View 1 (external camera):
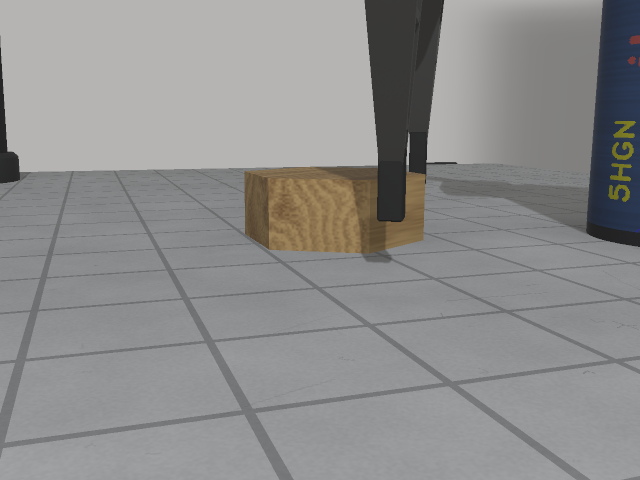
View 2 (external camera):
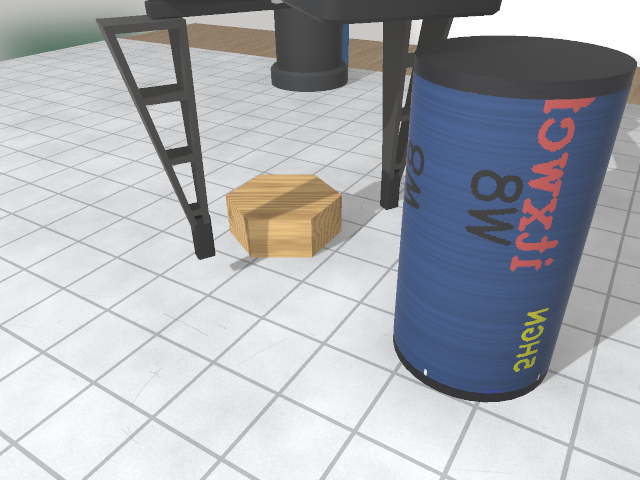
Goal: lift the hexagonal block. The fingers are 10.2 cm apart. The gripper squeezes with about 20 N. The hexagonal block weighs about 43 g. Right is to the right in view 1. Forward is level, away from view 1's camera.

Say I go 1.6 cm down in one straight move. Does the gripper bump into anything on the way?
Yes
